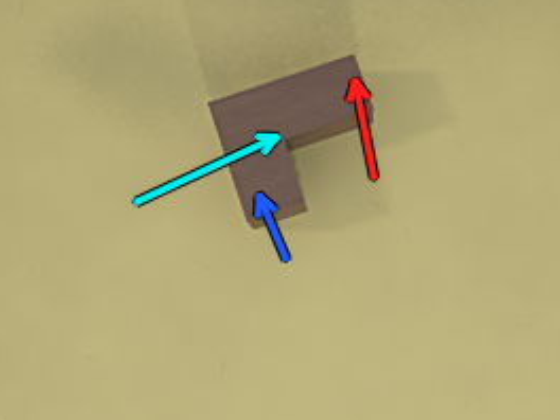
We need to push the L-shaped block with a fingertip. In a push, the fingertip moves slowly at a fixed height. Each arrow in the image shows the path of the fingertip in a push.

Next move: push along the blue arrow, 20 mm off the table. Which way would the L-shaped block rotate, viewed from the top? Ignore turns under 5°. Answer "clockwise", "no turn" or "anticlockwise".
clockwise

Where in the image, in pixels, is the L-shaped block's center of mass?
(285, 134)
